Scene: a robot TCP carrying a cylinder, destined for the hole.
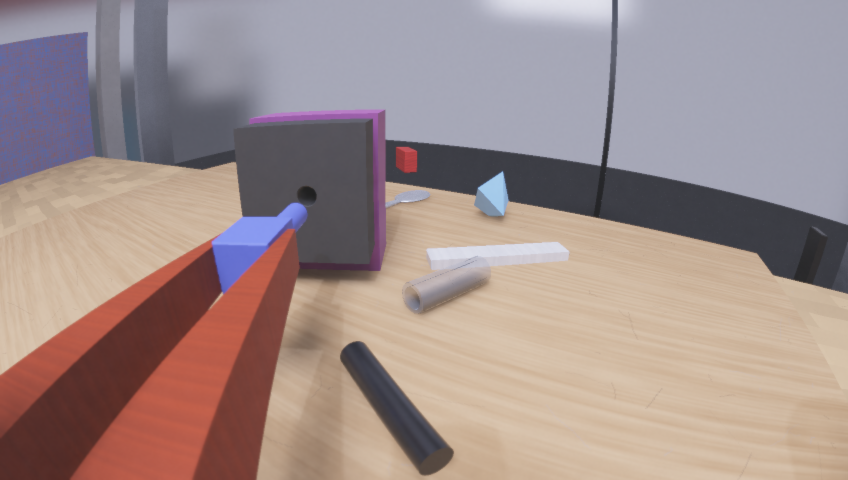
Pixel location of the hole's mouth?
(306, 196)

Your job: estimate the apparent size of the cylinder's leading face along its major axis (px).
20 px

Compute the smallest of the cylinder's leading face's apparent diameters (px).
18 px

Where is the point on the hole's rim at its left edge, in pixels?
(297, 196)

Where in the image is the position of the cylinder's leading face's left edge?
(287, 213)

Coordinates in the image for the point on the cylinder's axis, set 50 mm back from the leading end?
(248, 266)

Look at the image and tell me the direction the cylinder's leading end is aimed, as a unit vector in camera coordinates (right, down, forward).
[0.00, -0.38, 0.93]

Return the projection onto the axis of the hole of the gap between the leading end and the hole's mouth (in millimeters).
26.0 mm

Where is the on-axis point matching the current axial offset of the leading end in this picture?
(289, 213)

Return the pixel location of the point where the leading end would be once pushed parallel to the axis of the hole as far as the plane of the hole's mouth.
(313, 196)

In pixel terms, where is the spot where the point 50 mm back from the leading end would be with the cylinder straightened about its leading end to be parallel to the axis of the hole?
(248, 266)

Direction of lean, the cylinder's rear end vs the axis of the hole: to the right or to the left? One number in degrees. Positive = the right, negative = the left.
0

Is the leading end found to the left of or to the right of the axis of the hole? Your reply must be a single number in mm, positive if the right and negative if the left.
3.4

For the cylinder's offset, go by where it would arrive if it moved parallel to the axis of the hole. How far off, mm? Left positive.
-3.4 mm
